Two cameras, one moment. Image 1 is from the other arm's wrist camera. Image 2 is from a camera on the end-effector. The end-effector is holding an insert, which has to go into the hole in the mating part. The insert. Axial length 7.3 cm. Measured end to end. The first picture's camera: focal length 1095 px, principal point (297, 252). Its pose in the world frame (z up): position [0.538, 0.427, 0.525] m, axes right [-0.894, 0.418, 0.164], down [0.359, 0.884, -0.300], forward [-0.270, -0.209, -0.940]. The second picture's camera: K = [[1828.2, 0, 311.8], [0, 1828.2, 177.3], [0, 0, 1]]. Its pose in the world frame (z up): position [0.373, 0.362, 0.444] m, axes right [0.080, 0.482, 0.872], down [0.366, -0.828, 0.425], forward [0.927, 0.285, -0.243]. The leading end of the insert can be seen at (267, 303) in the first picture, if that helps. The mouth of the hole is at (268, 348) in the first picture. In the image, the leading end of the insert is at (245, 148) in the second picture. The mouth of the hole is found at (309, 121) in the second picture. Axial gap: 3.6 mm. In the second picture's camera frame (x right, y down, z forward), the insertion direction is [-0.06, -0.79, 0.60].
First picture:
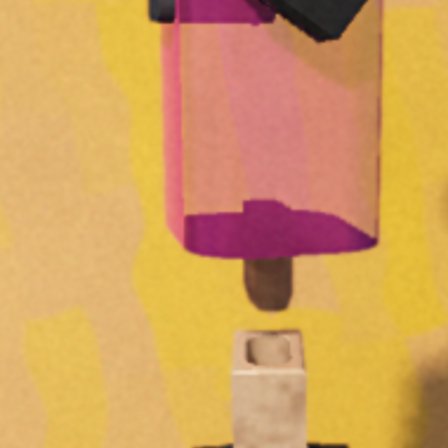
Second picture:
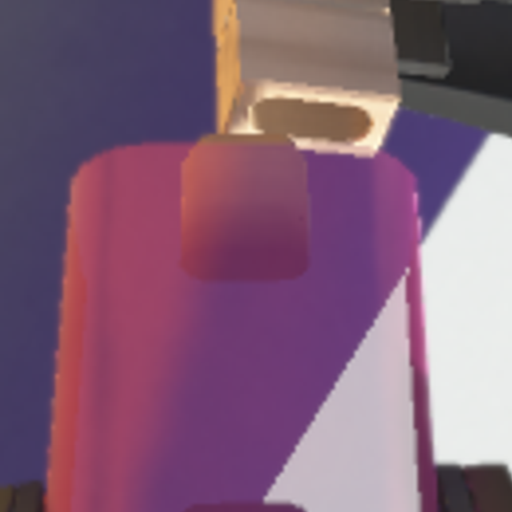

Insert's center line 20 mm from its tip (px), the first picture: (266, 132)
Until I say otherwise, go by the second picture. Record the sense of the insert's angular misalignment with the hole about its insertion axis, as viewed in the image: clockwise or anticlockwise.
anticlockwise
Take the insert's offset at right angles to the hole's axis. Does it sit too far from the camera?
No.
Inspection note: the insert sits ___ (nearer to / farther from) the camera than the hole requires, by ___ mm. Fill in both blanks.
Nearer to, 1.5 mm
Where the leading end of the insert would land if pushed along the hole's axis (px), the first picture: (268, 331)
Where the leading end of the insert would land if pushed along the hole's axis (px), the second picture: (243, 114)
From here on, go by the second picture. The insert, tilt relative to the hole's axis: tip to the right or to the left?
Right
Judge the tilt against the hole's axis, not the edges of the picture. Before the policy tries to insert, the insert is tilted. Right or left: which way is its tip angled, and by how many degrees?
Right, 2.4 degrees
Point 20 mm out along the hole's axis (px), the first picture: (264, 174)
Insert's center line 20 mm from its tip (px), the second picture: (244, 356)
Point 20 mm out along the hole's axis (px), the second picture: (325, 325)
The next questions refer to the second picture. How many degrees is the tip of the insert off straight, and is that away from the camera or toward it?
1.6°, away from the camera
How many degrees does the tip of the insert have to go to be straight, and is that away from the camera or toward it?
1.6°, toward the camera
